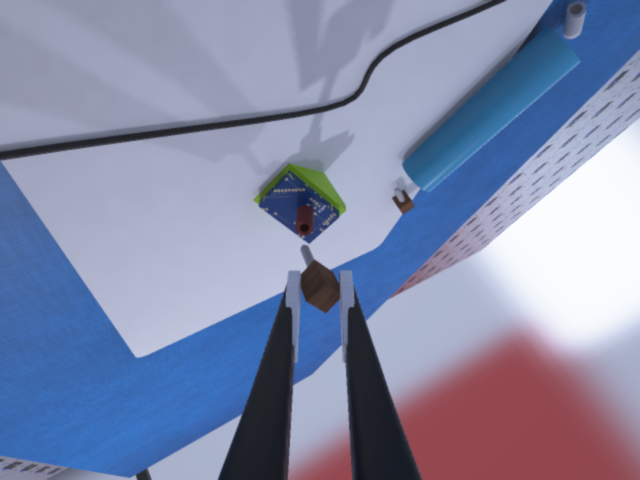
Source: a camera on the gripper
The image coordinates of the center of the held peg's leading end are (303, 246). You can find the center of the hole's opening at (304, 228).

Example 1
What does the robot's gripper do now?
Swing the held peg's back end 13 deg to the left and 9 deg away from the viewer, pivoting on its tip. Move the held peg 8.2 mm toward the viewer. Then push it straight in.

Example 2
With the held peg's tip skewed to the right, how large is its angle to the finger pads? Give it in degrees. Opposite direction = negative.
-13

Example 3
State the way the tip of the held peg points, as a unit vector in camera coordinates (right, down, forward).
[-0.23, -0.45, 0.86]

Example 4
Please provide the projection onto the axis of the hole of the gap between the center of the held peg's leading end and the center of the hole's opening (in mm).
2.4 mm

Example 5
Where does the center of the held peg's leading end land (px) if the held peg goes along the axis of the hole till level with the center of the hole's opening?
(303, 243)

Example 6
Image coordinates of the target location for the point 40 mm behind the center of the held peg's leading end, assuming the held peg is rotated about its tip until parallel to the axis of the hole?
(300, 311)
